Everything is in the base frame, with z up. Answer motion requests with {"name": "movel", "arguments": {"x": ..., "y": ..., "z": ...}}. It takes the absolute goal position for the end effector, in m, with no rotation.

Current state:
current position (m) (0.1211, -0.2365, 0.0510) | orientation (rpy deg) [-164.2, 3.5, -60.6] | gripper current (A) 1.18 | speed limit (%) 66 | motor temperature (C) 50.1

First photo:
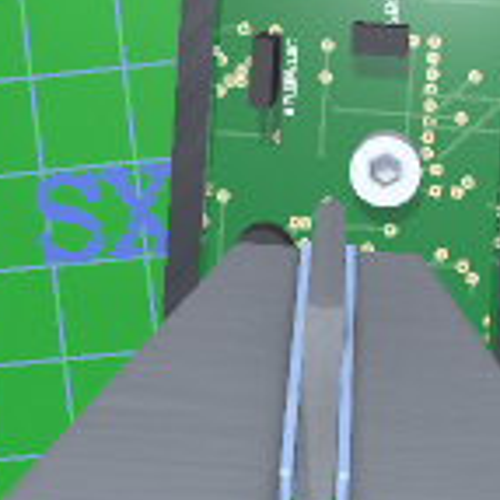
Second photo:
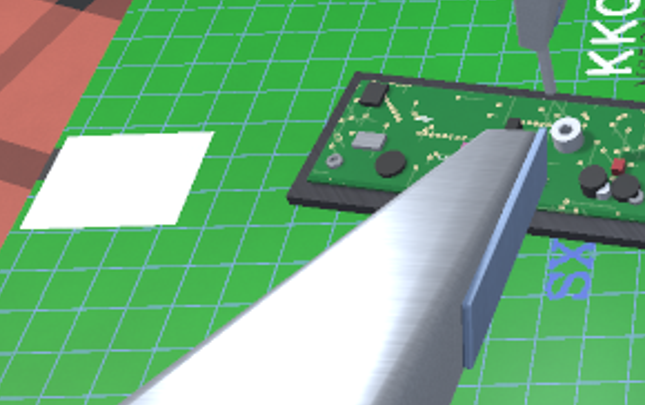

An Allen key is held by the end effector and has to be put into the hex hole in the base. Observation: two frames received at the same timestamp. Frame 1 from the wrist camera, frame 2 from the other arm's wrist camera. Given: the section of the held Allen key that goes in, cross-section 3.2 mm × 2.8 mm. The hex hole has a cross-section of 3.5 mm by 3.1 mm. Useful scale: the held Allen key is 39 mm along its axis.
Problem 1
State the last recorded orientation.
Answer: [-164.2, 3.5, -60.6]
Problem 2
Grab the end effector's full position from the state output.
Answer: (0.1211, -0.2365, 0.0510)
